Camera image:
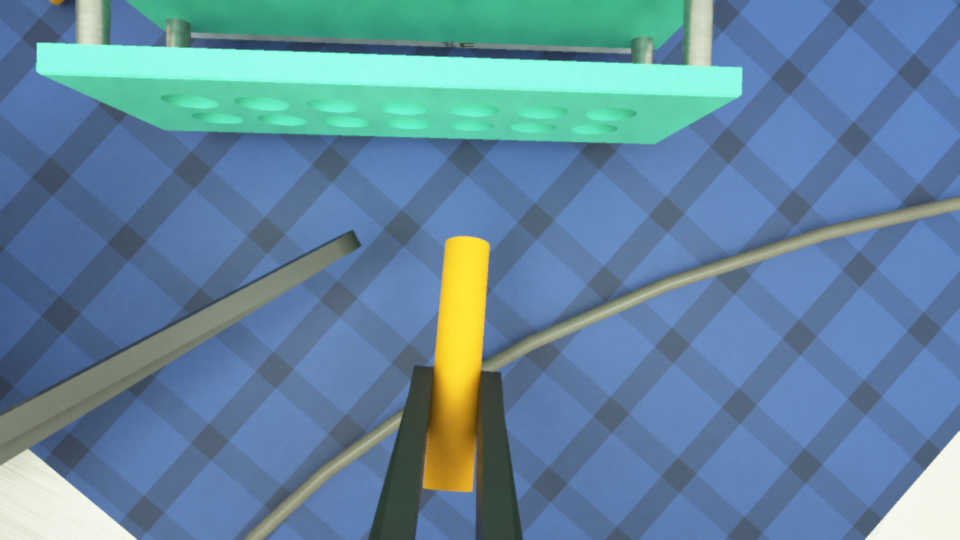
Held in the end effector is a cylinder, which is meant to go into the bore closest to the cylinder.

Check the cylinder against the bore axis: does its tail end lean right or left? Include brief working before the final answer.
Tip at x=467, y=244
30 mm back along its center line: x=455, y=390
If it were straight, that would be at x=464, y=387
The difference has a component of 8.8 px left
At about 4.97 px/mm, that's 8.8 / 4.97 = 1.8 mm
Its tail end leans asin(1.8 / 30) = 3° that way, so its tip points right
Answer: Left
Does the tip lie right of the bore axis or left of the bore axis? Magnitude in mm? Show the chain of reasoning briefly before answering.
Tip at x=467, y=244, bore at x=471, y=125
Gap along the axis ≈ 25.2 mm
Pushed straight in, it lands at x=469, y=122
Its miss has a component of 1.8 px left
Scale that way ≈ 4.77 px/mm
Offset = 1.8 / 4.77 = 0.4 mm
Answer: 0.4 mm left
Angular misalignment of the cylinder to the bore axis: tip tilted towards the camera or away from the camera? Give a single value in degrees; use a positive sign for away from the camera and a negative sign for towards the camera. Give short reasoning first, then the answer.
If it were straight, the cylinder would be seen about 89° from end-on
It's seen about 71° from end-on
Its tail end leans 89 - 71 = 18° towards the camera, so its tip points away from the camera
Answer: 18
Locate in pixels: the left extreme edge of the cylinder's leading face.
x=445, y=242
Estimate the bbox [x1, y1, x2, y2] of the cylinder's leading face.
[445, 236, 489, 251]
